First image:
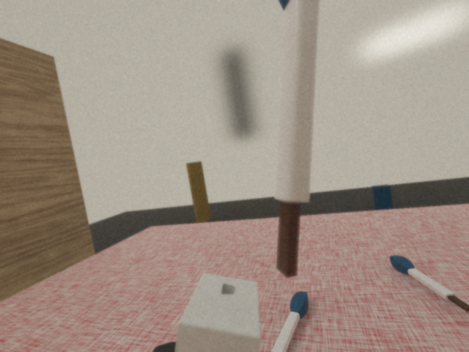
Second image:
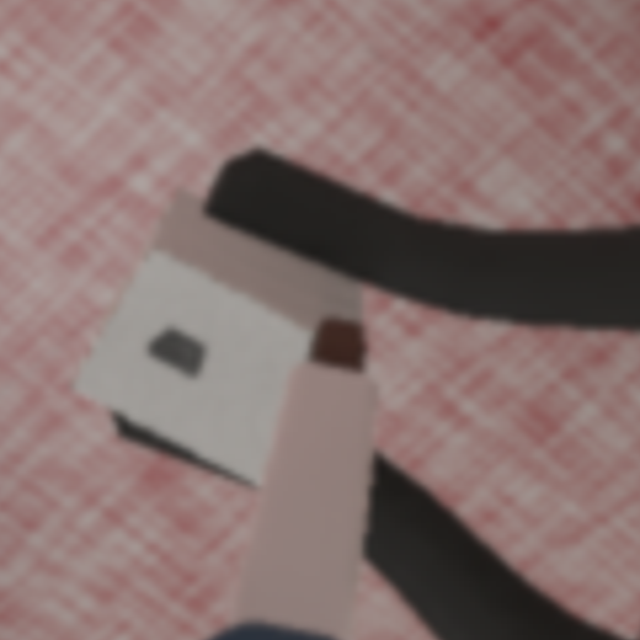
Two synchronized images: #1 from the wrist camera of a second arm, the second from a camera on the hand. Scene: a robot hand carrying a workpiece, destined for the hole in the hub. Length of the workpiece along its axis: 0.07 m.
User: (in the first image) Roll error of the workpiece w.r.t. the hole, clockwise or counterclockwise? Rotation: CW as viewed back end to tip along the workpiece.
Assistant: counterclockwise
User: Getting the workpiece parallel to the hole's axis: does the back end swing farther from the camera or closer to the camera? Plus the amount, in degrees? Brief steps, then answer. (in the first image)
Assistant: Tip at (287, 272)
30 mm back along its center line: (296, 96)
If it were straight, that would be at (310, 95)
The difference has a component of 1.2 px farther from the camera
At about 2.23 px/mm, that's 1.2 / 2.23 = 0.5 mm
Its back end leans asin(0.5 / 30) = 1° that way, so its tip points closer to the camera
Answer: closer, 1°
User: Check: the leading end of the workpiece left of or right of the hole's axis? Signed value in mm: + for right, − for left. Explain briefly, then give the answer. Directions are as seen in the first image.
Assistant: Tip at (287, 272), hole at (228, 289)
Gap along the axis ≈ 8.9 mm
Pushed straight in, it lands at (280, 324)
Its miss has a component of 55.4 px right
Scale that way ≈ 5.33 px/mm
Offset = 55.4 / 5.33 = 10.4 mm
Answer: 10.4
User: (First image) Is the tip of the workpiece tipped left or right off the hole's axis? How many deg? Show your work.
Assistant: Tip at (287, 272)
30 mm back along its center line: (296, 96)
If it were straight, that would be at (310, 95)
The difference has a component of 13.6 px left
At about 6.06 px/mm, that's 13.6 / 6.06 = 2.2 mm
Its back end leans asin(2.2 / 30) = 4° that way, so its tip points right
Answer: right, 4°
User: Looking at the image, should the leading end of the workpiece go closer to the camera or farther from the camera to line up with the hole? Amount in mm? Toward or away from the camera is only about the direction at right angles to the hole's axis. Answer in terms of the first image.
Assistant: farther, 8.2 mm
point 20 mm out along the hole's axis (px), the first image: (240, 195)
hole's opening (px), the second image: (179, 351)
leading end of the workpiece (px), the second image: (341, 333)
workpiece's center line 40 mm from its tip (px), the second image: (292, 611)
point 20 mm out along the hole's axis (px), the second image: (149, 445)
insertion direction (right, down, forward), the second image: [-0.10, -0.12, 0.99]
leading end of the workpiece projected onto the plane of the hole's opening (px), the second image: (342, 298)
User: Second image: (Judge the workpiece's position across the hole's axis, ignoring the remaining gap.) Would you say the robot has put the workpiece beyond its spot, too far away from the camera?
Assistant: No
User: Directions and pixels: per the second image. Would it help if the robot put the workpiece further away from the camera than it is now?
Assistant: Yes
